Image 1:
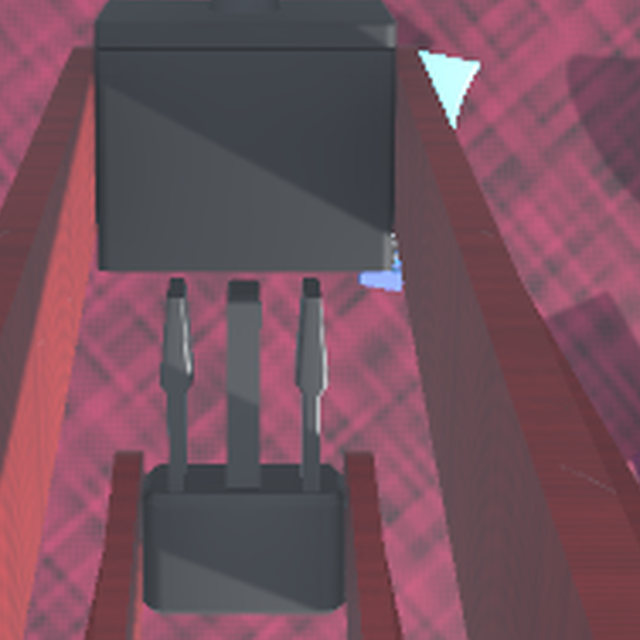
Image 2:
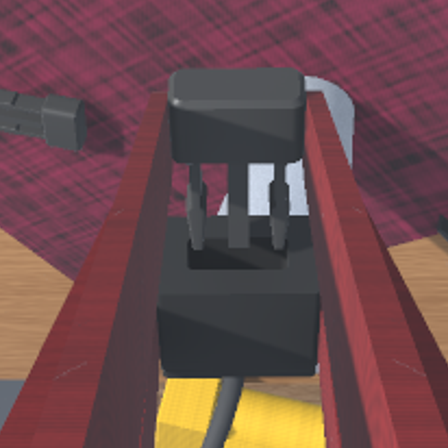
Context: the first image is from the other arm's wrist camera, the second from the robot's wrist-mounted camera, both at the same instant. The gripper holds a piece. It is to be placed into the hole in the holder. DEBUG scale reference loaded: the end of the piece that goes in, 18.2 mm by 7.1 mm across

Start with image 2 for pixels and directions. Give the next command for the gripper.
It's lined up and straight, so push it straight in.
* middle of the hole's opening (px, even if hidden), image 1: (245, 245)
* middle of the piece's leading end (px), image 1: (244, 288)
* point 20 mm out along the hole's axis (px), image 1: (245, 421)
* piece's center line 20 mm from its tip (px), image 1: (244, 462)
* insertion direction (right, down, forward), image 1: [0.00, -0.99, -0.17]
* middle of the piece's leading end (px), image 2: (238, 235)
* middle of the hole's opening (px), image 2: (237, 253)
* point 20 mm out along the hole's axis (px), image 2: (237, 176)
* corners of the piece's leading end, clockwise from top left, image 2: (194, 221), (282, 220), (283, 249), (193, 250)
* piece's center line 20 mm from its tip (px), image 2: (237, 155)
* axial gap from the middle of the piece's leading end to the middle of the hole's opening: 4.8 mm
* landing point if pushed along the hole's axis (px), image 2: (238, 252)
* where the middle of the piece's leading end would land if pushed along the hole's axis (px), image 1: (244, 245)
